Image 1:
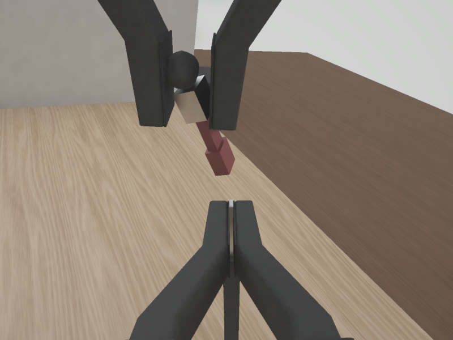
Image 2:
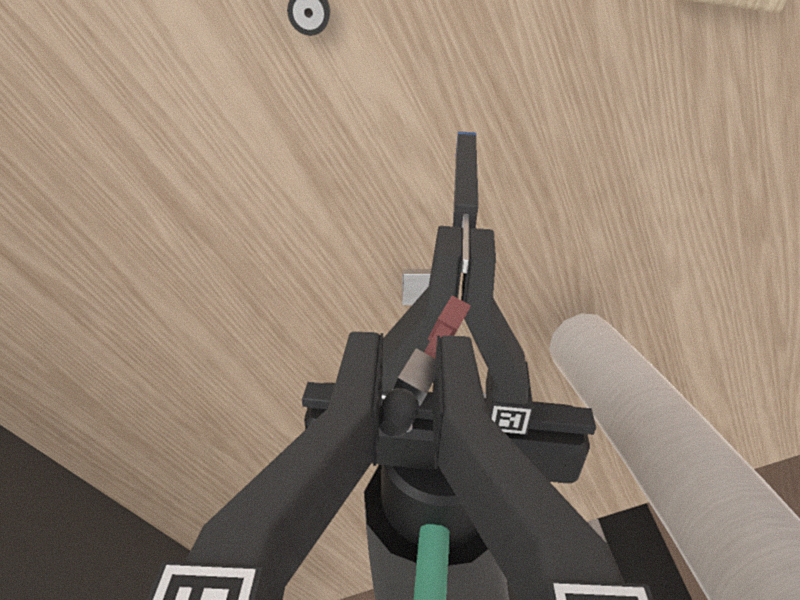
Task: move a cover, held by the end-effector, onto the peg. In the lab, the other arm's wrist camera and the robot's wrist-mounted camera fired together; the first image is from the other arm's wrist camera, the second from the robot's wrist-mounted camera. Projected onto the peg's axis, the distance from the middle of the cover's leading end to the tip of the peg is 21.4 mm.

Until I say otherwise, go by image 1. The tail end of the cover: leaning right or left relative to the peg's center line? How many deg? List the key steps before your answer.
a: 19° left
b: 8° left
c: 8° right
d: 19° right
Leading end at (225, 167)
30 mm back along its center line: (198, 106)
If it were straight, that would be at (224, 99)
The difference has a component of 26.2 px left
At about 2.71 px/mm, that's 26.2 / 2.71 = 9.7 mm
Its tail end leans asin(9.7 / 30) = 19° that way, so its leading end points right
=> a
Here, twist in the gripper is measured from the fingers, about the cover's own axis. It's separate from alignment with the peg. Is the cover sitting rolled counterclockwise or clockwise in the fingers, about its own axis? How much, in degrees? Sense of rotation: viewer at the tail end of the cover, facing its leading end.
15° clockwise
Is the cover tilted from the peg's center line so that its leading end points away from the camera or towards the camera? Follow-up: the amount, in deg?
4° away
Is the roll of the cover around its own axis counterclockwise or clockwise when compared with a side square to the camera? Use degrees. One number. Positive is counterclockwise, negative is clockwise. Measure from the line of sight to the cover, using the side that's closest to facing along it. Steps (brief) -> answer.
Across its leading end, its midline runs from (218, 168) to (232, 166)
Square to the camera, that would run from (218, 170) to (232, 164)
So it's rolled about 30° clockwise
=> -30
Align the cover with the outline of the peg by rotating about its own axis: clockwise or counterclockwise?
Counterclockwise
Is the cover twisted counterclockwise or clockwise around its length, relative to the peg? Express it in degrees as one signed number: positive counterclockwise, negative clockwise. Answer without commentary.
-16
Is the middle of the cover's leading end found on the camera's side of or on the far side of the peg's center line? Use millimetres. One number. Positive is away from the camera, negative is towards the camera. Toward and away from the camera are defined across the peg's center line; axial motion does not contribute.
-2.7
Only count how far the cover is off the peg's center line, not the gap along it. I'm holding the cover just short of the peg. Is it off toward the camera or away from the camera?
It's off toward the camera.
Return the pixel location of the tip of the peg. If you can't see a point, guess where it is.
(231, 202)
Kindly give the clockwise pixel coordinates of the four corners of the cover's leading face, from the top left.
(221, 160), (235, 159), (229, 175), (215, 176)
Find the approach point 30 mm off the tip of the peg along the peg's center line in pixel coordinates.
(231, 146)
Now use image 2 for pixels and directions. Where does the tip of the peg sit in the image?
(464, 267)
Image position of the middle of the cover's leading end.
(456, 310)
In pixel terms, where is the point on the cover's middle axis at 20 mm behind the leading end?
(432, 351)
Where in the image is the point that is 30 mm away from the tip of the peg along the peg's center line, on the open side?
(464, 321)
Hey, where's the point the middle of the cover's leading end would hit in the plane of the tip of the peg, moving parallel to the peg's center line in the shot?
(457, 273)
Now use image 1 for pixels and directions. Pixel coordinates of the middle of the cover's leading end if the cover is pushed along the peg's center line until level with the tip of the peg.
(226, 206)
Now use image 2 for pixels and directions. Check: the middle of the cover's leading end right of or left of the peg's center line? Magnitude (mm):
2.6 mm left
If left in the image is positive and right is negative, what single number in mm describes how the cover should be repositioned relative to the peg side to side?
-2.6 mm
